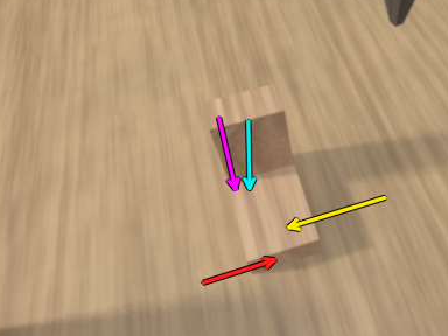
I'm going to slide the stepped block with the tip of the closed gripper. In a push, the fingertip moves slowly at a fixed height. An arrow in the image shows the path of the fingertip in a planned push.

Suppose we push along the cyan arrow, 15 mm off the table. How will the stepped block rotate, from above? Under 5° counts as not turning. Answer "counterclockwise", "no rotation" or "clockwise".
counterclockwise
